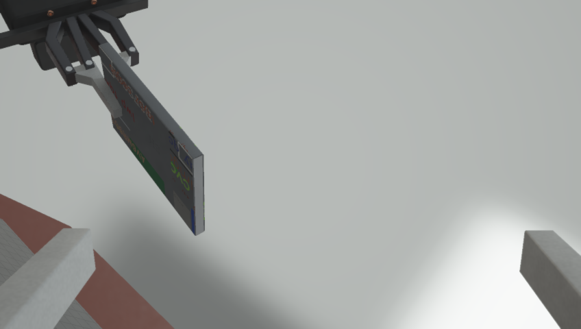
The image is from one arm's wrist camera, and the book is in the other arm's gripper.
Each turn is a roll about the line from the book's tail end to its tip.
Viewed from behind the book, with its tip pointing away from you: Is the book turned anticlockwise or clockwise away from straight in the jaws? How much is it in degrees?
0°
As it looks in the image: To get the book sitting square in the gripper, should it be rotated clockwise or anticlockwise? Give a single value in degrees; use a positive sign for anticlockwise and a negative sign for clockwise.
0
